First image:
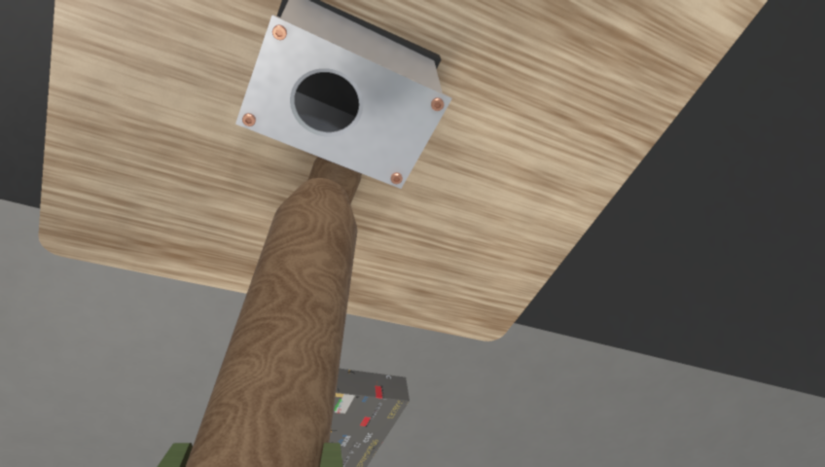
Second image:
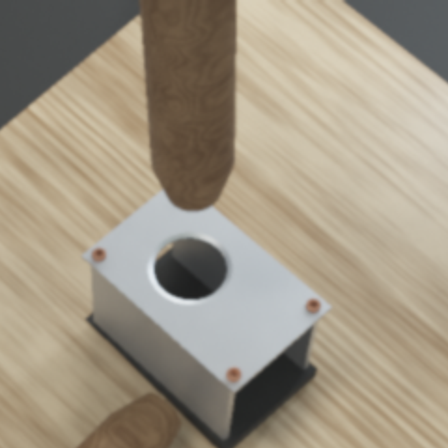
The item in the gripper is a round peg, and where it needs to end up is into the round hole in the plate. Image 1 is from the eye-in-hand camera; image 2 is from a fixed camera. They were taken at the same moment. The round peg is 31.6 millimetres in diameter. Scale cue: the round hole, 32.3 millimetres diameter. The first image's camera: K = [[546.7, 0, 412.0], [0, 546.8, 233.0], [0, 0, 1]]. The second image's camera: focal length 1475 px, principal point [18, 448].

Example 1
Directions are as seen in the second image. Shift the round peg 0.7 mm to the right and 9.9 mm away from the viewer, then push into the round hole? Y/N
No. Swing the round peg's tail end 3° to the right, pivoting on its tip. Then make that move, and guide it straight in.
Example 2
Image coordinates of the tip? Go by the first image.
[322, 201]
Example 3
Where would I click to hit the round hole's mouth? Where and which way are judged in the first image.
[326, 103]
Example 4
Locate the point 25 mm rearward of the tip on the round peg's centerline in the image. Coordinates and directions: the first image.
[313, 238]
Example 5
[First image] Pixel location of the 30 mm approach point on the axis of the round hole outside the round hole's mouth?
[322, 131]
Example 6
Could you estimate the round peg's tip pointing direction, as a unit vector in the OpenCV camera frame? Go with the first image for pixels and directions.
[0.00, -0.60, 0.80]
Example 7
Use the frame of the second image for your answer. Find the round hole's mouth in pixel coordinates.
[190, 267]
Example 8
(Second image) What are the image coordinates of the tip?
[193, 188]
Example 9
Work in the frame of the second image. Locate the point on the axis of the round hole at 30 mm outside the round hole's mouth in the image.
[192, 229]
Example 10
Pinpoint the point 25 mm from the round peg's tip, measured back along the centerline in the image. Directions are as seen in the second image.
[192, 148]
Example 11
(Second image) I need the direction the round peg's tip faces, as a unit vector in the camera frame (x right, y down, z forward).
[0.12, 0.44, 0.89]
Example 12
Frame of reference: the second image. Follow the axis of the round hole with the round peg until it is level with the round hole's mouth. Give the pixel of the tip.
[187, 287]
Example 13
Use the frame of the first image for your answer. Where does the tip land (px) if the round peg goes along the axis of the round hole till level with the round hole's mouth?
[332, 121]
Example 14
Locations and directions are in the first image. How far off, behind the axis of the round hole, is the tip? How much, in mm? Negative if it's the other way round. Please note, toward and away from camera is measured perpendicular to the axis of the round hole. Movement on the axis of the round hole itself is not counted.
9.0
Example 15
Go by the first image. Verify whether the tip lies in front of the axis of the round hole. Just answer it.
No
